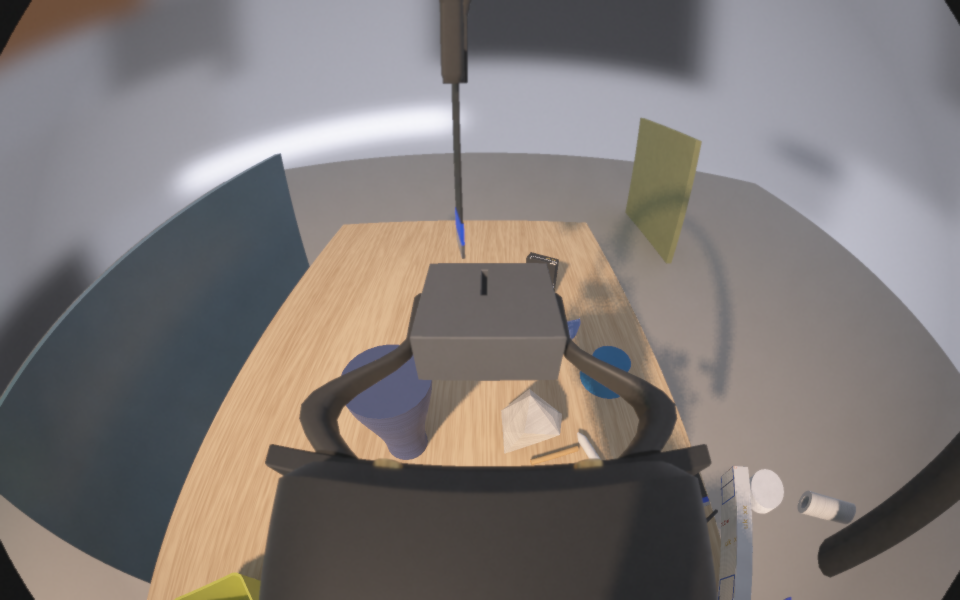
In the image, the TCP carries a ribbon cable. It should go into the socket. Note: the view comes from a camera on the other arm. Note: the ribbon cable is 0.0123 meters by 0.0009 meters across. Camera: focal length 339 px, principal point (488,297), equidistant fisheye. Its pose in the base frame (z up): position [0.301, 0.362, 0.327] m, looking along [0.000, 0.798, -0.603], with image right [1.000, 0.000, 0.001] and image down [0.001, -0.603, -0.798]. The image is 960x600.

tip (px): (460,248)
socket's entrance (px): (484,281)
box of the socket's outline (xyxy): [481, 270, 487, 294]
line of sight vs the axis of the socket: 57 deg
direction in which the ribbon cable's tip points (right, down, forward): [0.00, 0.81, 0.59]
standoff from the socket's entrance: 11 mm
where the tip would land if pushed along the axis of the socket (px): (462,282)
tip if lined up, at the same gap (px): (484,247)
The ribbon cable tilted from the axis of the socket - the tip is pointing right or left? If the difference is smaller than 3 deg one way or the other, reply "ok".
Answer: ok
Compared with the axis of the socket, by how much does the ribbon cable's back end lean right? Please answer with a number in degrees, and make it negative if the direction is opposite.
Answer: 0
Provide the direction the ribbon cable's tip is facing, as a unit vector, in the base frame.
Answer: [0.00, -0.02, -1.00]
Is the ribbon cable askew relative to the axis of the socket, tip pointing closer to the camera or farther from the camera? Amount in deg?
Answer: 0 deg
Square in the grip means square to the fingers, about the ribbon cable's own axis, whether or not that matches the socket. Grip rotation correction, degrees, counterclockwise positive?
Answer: -11°
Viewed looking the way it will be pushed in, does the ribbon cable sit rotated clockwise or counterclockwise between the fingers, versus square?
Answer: counterclockwise
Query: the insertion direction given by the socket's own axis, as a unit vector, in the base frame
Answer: [0.00, -0.02, -1.00]
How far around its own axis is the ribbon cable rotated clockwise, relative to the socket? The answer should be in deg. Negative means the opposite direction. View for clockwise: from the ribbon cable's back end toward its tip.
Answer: -11
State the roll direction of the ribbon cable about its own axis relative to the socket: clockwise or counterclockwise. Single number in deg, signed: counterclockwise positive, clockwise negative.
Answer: 11
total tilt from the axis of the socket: 0 deg
